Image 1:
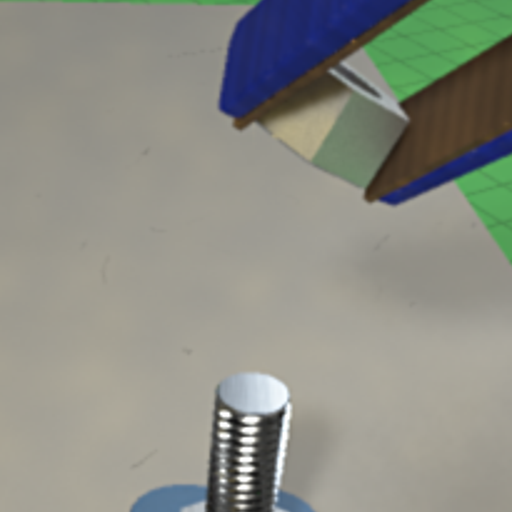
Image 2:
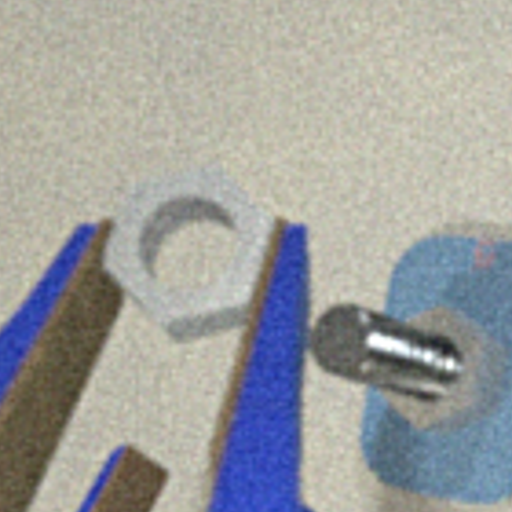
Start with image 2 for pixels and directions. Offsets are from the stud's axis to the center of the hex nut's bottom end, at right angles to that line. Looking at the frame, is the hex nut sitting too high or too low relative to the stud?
Too high

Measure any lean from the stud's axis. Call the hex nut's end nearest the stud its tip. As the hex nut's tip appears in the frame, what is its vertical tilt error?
Tip tilted down

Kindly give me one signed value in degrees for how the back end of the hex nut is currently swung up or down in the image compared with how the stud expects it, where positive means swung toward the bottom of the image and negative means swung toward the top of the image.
-12°

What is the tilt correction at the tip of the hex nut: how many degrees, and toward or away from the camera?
26° toward the camera

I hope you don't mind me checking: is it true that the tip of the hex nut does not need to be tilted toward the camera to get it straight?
No

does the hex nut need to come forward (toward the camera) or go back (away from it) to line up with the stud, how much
back, 1.8 mm

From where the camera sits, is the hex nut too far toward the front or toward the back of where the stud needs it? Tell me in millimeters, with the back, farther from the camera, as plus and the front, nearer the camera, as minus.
-1.8 mm

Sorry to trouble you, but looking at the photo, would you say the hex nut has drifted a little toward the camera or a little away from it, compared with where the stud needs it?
toward
